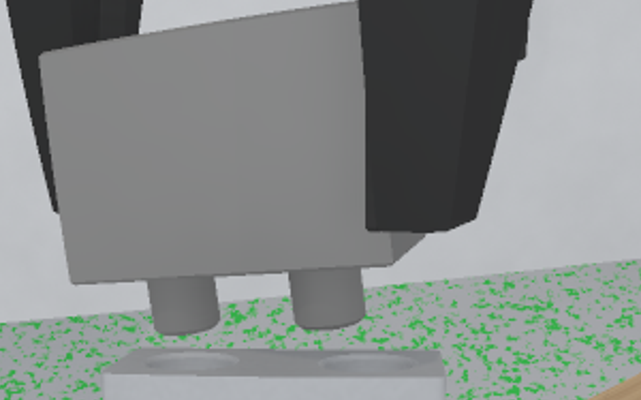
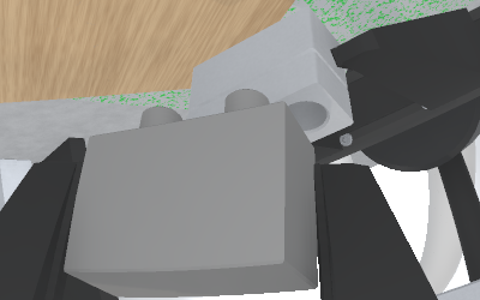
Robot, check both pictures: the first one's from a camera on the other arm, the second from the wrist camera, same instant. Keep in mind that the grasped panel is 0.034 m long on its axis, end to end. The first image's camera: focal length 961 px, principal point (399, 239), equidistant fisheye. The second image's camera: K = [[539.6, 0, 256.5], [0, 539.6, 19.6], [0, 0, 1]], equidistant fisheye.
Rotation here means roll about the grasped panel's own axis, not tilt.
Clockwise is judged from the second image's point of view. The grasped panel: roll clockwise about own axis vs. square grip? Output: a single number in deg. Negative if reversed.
-21
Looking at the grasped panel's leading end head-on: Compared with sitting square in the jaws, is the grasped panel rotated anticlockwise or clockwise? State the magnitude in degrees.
21 degrees clockwise
